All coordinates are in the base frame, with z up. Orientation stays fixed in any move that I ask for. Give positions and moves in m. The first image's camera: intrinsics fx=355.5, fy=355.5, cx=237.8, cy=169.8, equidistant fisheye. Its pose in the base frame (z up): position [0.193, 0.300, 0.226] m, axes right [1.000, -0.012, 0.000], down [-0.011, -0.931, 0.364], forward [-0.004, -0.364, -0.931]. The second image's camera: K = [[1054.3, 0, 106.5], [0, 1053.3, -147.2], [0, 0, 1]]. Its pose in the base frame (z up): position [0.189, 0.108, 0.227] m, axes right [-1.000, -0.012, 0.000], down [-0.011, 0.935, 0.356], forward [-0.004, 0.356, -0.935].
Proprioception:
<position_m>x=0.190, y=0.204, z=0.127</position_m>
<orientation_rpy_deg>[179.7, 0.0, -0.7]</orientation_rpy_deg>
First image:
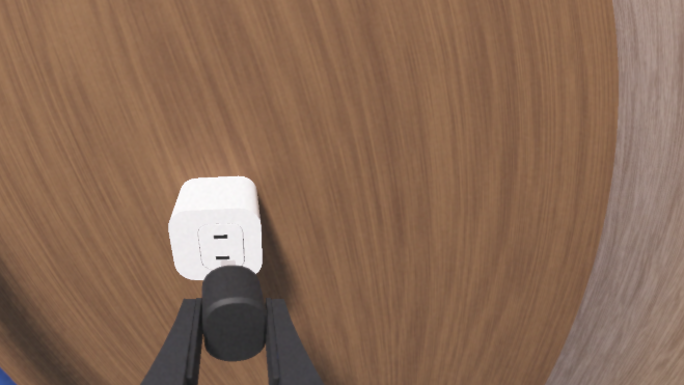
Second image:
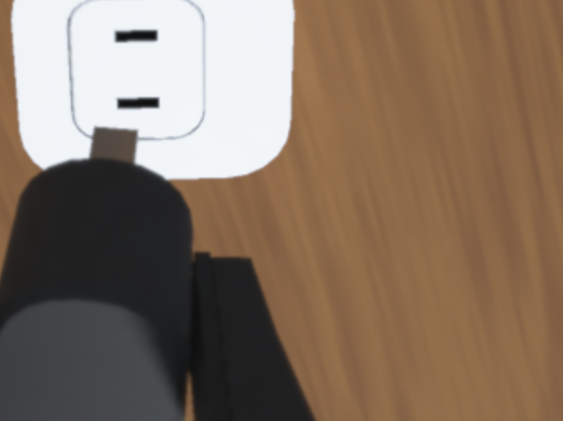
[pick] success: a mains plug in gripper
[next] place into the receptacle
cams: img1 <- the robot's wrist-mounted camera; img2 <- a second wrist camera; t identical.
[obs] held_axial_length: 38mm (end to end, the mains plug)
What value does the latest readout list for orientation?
[179.7, 0.0, -0.7]
